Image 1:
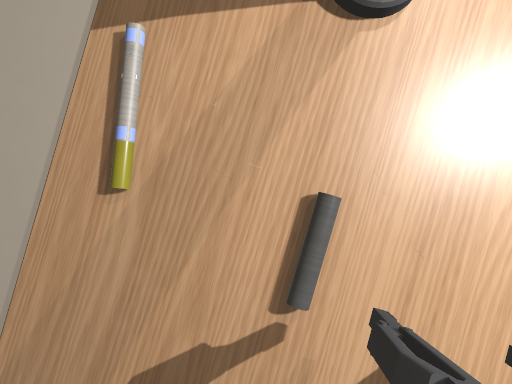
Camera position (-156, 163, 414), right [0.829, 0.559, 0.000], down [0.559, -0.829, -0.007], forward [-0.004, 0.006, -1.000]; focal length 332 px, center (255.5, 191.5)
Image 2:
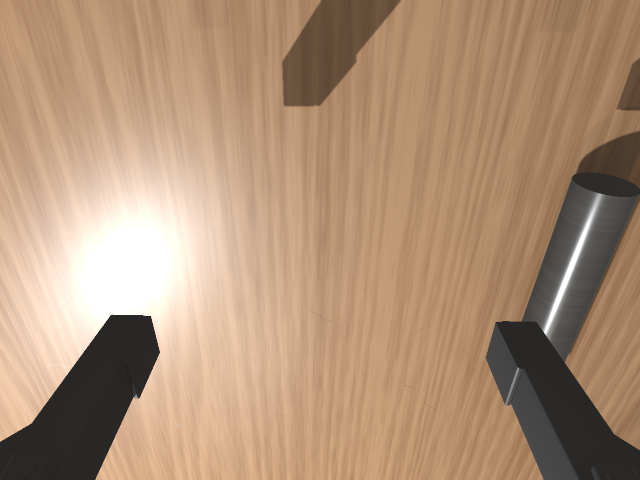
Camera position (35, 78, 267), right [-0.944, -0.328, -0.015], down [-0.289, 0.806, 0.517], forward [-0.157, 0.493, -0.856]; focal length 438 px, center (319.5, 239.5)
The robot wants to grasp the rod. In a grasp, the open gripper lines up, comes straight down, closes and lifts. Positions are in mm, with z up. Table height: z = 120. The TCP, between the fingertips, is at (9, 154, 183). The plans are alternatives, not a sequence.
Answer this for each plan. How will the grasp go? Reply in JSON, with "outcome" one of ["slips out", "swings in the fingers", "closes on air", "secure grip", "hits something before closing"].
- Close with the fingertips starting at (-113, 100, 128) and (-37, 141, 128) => {"outcome": "secure grip"}
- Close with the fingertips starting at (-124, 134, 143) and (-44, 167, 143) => {"outcome": "closes on air"}
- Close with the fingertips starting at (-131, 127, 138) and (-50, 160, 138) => {"outcome": "slips out"}
